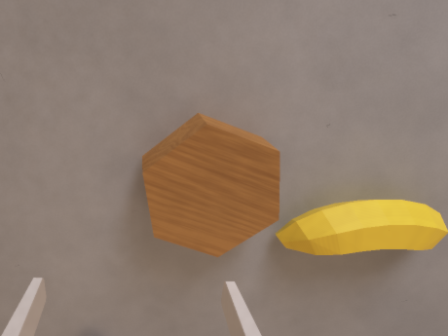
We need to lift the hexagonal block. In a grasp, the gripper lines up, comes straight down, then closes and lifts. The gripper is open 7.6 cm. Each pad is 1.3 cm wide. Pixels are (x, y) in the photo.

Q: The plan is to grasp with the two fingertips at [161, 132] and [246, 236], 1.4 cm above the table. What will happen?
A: It's held firmly, and lifts cleanly.
